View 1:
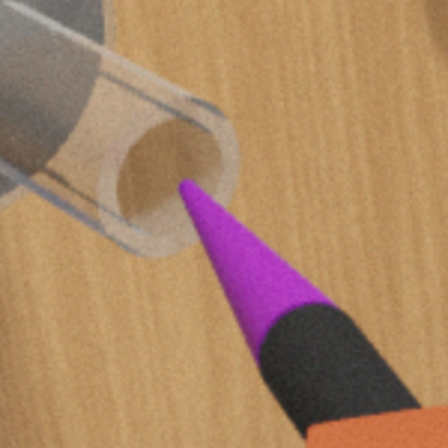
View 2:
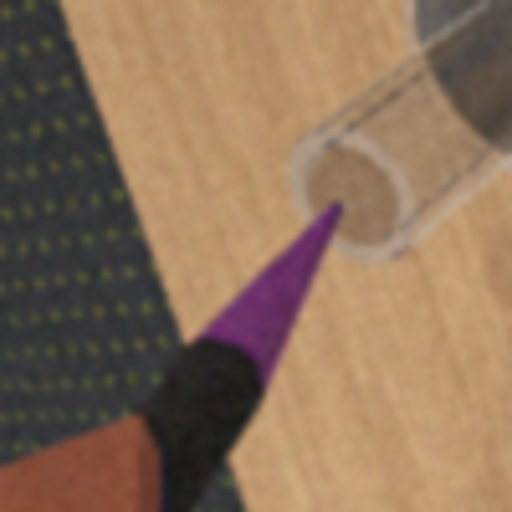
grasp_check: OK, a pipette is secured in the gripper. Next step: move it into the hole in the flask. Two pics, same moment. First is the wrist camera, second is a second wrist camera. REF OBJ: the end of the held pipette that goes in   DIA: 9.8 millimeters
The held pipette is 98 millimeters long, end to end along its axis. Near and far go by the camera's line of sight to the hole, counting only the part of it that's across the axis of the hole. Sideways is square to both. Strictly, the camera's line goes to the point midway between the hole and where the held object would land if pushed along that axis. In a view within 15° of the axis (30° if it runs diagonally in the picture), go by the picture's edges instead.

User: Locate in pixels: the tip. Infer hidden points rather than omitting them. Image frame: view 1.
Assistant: (186, 188)

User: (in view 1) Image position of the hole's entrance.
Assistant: (170, 177)

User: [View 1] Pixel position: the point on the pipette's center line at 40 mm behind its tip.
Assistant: (312, 356)

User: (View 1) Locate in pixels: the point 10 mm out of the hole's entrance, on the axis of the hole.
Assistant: (222, 207)

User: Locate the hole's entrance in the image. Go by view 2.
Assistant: (350, 196)

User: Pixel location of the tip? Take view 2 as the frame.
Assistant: (335, 208)

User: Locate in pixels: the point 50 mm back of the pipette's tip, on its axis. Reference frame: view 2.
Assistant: (181, 436)

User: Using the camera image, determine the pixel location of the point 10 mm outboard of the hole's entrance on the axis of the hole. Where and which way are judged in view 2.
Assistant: (303, 234)

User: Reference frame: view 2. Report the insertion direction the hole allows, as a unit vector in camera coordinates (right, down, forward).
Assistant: [0.64, -0.45, 0.63]

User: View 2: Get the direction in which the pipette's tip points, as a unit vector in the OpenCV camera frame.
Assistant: [0.40, -0.45, 0.80]

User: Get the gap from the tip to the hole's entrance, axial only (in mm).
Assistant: 3.4 mm

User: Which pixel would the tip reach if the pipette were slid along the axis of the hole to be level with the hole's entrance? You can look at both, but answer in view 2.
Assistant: (351, 196)

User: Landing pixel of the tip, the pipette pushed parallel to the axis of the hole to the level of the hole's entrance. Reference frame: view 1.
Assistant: (169, 178)

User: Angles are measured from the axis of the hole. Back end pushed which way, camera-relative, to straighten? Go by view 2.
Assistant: Away from the camera.

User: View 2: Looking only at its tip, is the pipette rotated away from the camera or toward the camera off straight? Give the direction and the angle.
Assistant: Away from the camera, 14°

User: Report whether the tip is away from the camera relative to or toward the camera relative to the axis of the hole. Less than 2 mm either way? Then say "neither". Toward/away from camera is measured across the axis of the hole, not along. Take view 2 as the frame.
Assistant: neither

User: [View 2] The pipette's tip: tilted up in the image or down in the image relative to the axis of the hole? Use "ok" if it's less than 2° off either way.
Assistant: up

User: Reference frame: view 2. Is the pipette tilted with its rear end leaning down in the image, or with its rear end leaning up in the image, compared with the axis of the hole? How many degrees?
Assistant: down, 9°
